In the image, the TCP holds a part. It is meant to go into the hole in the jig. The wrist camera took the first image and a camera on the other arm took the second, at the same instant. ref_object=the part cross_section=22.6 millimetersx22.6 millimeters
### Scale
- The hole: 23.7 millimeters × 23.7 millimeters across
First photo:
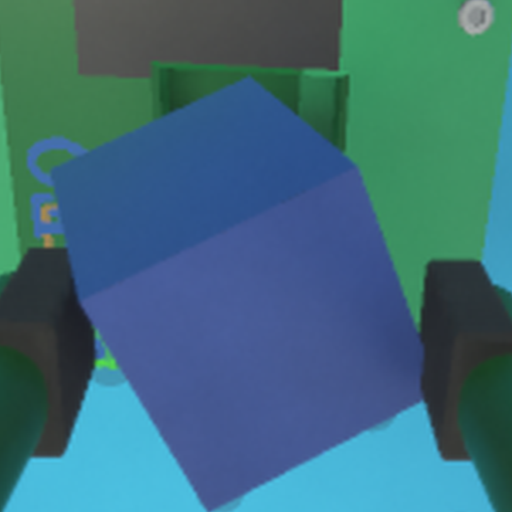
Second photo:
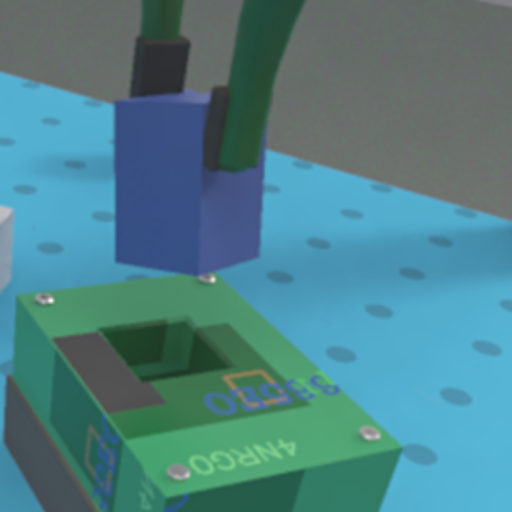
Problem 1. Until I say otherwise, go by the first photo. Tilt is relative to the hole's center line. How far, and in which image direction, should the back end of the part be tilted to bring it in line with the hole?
15° to the left
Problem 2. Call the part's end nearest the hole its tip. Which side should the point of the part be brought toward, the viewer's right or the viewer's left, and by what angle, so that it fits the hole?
The viewer's right, 15°
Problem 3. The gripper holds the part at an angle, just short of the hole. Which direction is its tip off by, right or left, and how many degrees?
Left, 15 degrees
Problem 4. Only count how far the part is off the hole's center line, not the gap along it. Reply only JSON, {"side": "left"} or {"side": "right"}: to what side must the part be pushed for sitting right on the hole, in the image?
{"side": "right"}
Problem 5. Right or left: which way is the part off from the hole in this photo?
It's off to the left.
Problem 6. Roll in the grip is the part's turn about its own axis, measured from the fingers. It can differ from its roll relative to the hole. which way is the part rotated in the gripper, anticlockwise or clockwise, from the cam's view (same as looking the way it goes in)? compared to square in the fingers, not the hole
anticlockwise
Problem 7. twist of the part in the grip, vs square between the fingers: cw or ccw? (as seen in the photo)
ccw
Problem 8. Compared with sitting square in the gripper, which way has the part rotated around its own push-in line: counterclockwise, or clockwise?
It has rotated counterclockwise, by 24 degrees.
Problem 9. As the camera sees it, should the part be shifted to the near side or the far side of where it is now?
the far side
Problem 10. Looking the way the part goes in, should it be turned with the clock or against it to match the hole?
With it
